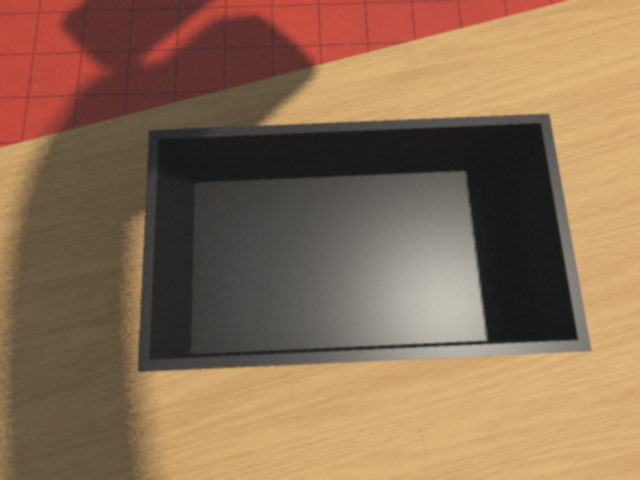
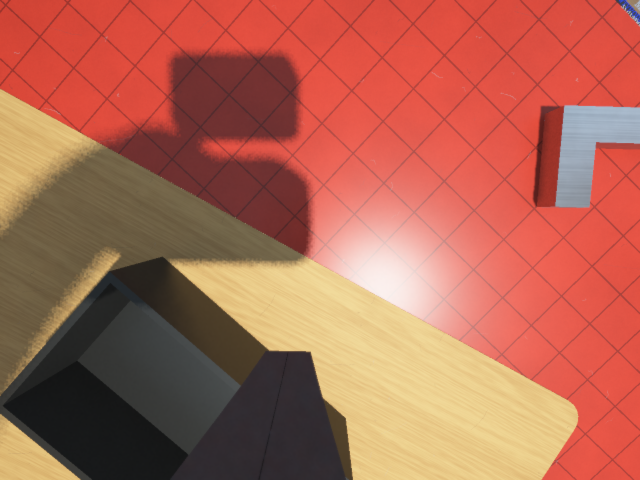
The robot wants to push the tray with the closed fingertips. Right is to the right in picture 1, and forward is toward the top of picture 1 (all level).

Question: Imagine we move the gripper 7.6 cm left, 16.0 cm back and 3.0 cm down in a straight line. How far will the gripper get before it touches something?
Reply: All the way
